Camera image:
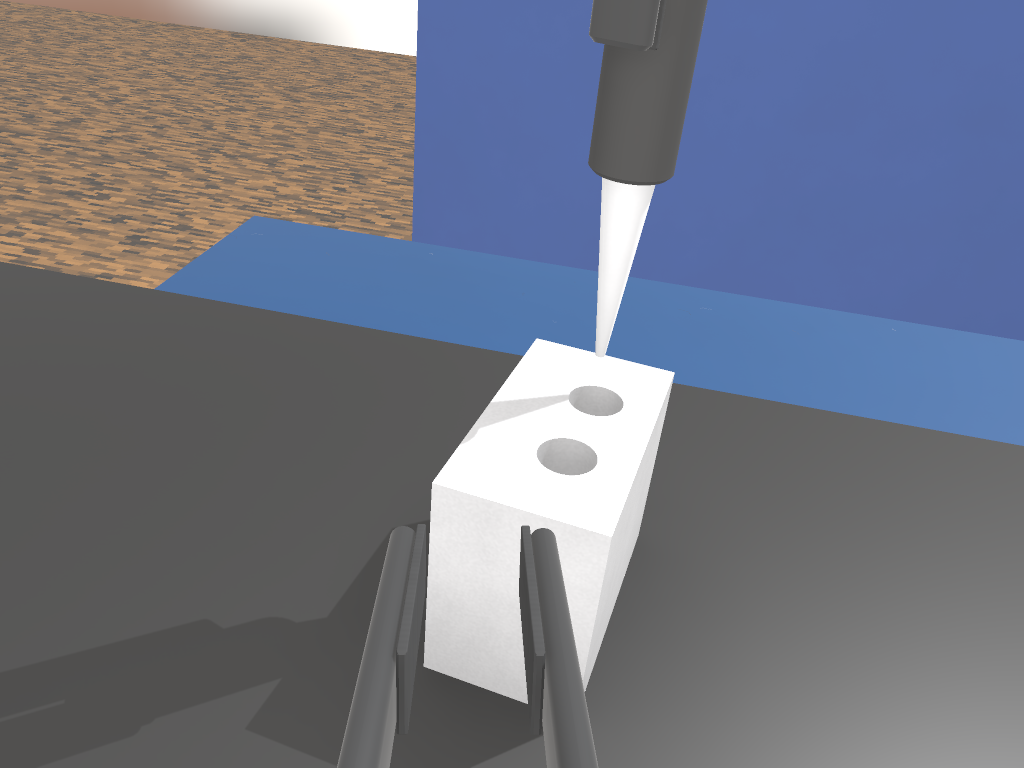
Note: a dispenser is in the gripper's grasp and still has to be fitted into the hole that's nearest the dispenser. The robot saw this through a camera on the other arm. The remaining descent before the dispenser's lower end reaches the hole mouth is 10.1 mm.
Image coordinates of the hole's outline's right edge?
(623, 405)

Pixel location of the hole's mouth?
(595, 400)

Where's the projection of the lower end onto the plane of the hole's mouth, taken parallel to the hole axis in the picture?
(594, 391)

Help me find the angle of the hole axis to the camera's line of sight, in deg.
58

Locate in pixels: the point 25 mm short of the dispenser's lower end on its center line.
(616, 254)

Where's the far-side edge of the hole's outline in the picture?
(598, 386)

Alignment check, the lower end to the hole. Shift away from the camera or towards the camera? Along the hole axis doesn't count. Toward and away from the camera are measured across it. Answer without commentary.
Towards

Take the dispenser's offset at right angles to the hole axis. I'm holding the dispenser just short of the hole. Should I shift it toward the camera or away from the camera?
I should shift it toward the camera.

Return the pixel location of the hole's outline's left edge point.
(568, 396)

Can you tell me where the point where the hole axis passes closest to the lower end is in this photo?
(602, 363)

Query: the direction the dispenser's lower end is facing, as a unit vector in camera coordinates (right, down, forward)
[-0.09, 0.84, 0.53]

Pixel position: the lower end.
(600, 354)
